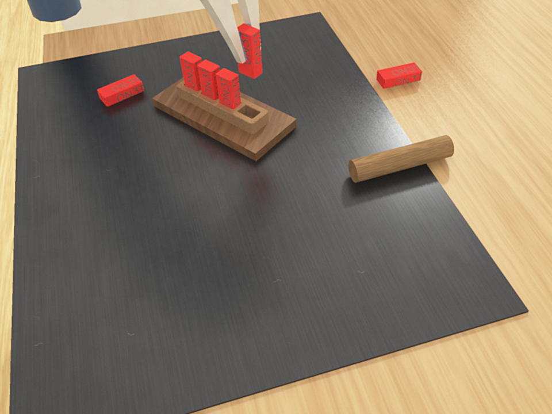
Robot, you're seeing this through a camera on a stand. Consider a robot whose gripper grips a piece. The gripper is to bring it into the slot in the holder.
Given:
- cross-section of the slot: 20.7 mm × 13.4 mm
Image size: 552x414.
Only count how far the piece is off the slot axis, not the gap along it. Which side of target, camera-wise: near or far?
Far.

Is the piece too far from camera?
Yes

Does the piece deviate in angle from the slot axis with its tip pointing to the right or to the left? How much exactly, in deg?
0°

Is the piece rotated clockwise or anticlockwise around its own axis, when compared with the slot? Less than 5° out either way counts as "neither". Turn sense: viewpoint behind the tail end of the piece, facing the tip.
neither

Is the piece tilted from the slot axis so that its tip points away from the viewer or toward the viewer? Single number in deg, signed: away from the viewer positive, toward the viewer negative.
0

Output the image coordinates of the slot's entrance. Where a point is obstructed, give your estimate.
[248, 111]

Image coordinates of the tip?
[250, 72]

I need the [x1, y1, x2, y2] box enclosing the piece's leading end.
[238, 65, 262, 79]

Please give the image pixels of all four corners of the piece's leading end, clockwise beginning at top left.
[238, 71], [247, 65], [262, 72], [254, 79]

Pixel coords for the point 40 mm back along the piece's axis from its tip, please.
[247, 35]

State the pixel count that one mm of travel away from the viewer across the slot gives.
0.6

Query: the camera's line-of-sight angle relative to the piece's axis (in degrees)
56°

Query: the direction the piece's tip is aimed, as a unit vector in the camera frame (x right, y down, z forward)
[0.03, 0.67, 0.74]

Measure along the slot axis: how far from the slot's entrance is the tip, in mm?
44.1 mm

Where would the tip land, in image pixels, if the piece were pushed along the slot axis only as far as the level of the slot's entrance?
[253, 108]

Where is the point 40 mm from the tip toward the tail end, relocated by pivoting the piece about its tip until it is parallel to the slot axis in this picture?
[247, 35]
